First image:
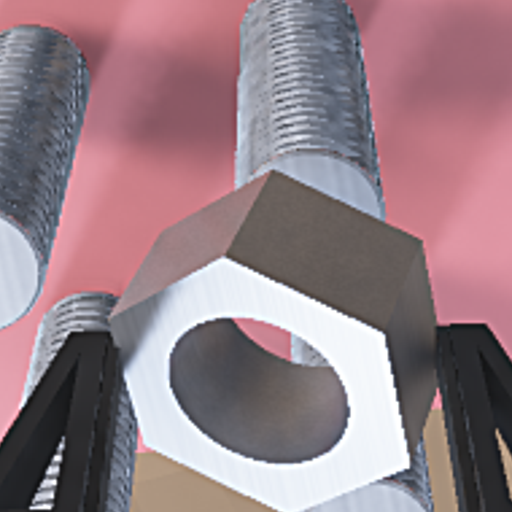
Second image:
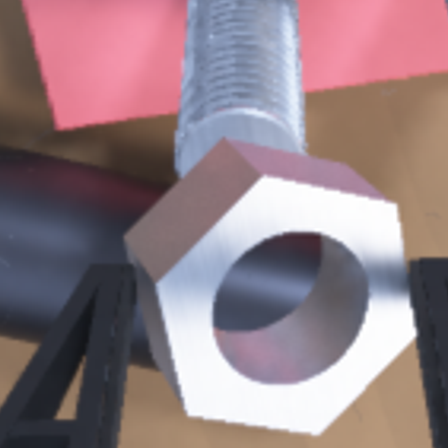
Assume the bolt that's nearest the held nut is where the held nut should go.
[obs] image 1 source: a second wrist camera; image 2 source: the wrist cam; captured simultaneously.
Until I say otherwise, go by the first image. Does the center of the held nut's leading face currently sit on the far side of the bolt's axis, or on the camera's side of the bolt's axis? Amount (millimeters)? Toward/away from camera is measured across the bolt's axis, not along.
1 mm to the camera's side
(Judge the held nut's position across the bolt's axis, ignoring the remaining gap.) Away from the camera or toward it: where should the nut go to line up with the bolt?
Away from it
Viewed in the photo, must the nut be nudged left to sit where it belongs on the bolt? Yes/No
No
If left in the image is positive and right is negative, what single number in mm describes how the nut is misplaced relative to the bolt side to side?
+1 mm
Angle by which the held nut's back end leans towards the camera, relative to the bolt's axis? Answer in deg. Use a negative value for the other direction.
-11
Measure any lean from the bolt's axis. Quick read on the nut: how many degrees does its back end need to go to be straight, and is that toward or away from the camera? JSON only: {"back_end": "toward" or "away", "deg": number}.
{"back_end": "toward", "deg": 11}
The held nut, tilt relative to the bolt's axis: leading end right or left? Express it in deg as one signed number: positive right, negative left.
19
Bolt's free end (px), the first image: [310, 218]
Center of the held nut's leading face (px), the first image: [303, 297]
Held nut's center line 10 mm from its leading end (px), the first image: [270, 366]
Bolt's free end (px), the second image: [240, 166]
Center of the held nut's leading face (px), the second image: [249, 260]
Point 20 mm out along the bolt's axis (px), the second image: [239, 262]
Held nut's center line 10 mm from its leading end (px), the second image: [279, 295]
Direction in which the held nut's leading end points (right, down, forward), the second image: [-0.33, -0.25, 0.91]
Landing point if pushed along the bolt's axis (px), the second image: [249, 171]
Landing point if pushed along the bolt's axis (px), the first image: [299, 212]
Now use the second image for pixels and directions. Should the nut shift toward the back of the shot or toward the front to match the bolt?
Toward the front
